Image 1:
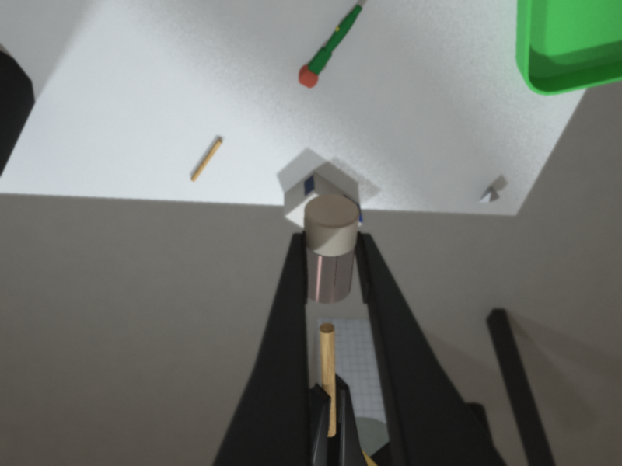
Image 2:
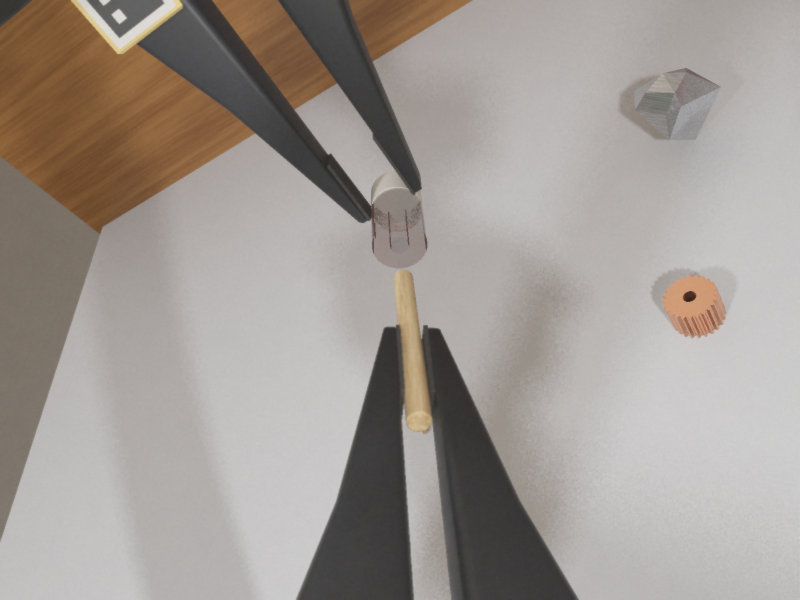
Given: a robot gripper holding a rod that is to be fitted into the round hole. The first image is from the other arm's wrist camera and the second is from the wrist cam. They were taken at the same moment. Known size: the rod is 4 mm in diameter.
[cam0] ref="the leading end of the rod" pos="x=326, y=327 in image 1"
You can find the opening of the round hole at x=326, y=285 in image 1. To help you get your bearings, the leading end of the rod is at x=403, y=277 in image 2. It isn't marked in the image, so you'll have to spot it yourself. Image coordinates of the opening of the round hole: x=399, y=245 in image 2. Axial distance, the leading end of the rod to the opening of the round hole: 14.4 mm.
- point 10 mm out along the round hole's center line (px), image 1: x=324, y=312
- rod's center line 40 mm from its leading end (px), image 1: x=329, y=421
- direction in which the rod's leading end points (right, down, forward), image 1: [-0.03, -0.82, -0.58]
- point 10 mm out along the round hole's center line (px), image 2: x=401, y=271
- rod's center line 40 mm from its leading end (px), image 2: x=416, y=400
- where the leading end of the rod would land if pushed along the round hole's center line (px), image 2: x=400, y=239
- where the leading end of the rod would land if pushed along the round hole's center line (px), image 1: x=330, y=289
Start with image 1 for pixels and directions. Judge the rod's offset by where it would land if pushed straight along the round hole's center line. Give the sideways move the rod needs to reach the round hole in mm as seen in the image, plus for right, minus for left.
-1 mm
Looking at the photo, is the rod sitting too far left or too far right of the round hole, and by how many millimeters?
Too far right, 1 mm
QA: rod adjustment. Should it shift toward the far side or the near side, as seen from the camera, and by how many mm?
Far side, 1 mm
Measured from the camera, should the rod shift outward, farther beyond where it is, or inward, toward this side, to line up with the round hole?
Outward
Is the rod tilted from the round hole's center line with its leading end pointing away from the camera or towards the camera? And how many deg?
away, 5 degrees
